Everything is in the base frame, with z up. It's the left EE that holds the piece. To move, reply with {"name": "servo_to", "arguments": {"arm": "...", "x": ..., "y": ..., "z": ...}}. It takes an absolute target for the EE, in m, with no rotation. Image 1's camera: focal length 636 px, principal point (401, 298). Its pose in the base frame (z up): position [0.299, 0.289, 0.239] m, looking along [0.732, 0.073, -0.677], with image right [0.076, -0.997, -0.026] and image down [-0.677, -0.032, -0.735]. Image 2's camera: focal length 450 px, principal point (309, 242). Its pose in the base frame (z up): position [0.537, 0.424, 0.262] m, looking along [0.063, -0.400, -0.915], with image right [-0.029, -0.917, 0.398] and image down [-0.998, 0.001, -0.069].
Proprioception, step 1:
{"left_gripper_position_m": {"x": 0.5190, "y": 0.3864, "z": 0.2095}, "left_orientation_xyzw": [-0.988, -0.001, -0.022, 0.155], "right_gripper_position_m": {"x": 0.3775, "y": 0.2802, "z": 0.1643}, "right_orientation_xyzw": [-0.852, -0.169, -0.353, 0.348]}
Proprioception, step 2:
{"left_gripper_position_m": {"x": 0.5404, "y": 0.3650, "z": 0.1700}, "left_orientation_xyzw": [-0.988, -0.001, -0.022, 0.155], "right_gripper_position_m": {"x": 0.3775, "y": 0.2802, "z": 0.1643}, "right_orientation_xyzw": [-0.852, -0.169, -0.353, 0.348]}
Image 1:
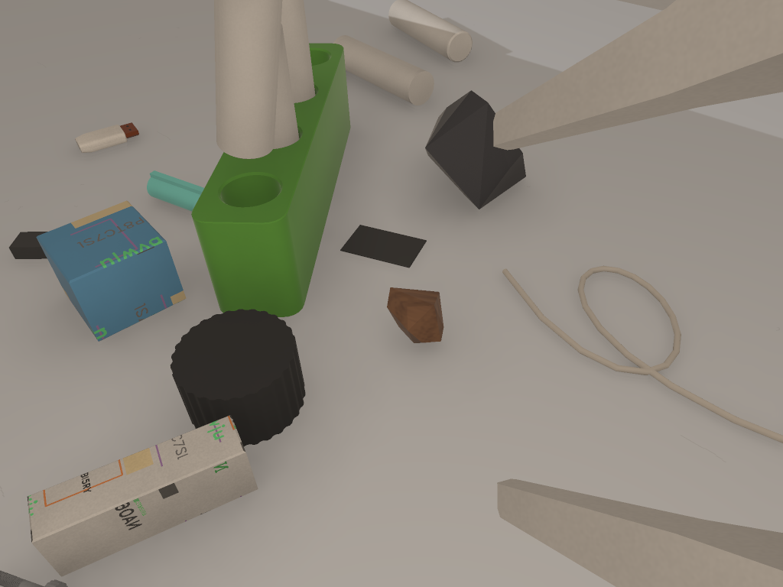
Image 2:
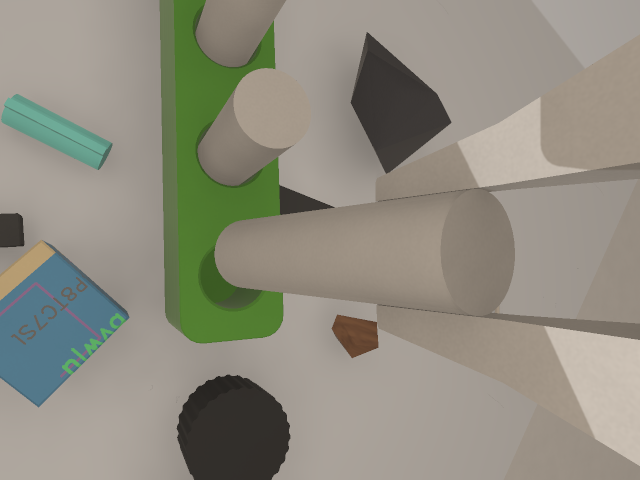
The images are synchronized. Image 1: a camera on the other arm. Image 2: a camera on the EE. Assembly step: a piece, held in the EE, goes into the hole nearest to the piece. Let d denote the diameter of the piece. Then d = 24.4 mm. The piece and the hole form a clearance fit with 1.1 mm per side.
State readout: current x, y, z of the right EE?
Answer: {"x": 0.3775, "y": 0.2802, "z": 0.1643}

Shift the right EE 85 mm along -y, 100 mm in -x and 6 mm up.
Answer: {"name": "servo_to", "arguments": {"arm": "right", "x": 0.2775, "y": 0.1952, "z": 0.1703}}
